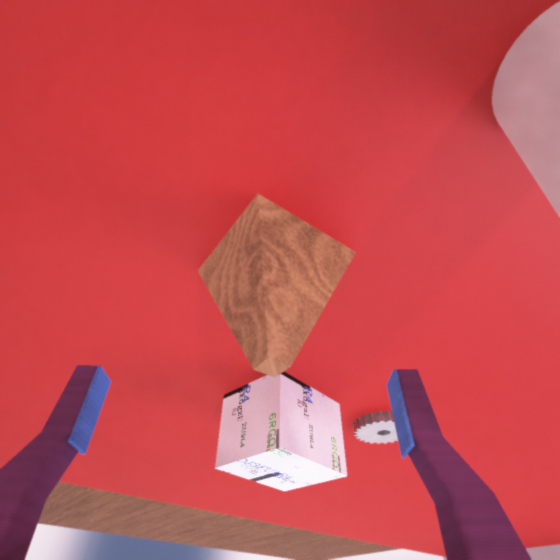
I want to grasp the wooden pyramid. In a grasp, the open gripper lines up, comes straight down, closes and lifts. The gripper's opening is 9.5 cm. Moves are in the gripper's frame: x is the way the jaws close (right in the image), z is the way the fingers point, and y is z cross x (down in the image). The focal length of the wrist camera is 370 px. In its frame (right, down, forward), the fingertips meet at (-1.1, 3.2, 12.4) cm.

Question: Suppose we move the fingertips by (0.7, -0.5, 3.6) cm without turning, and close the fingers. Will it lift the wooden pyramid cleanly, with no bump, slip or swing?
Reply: No

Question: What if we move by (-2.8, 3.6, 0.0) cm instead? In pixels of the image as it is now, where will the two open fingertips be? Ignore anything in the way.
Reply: (65, 417) and (299, 420)

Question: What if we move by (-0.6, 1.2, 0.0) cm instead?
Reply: (100, 389) and (365, 392)

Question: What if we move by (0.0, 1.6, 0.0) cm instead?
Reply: (121, 396) and (379, 399)

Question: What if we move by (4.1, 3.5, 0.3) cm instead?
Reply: (237, 411) and (468, 414)

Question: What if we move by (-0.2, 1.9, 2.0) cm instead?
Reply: (132, 352) and (364, 355)

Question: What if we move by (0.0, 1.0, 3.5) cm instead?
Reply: (142, 309) and (367, 312)
